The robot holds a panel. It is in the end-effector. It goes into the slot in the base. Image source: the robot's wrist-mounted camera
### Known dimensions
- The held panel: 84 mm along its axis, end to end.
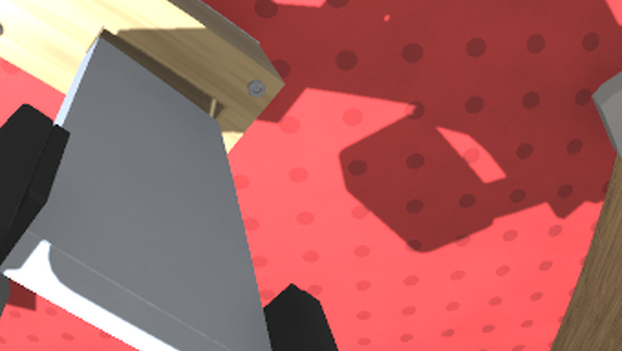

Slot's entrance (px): (158, 79)
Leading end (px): (152, 89)
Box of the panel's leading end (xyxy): [83, 36, 219, 141]
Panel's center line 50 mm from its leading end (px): (149, 186)
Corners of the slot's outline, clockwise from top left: (104, 28), (225, 107), (208, 128), (88, 52)
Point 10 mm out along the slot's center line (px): (158, 91)
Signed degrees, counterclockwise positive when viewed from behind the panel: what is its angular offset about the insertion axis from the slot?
-3
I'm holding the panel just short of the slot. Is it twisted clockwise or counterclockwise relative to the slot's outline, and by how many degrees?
Clockwise, 3 degrees.
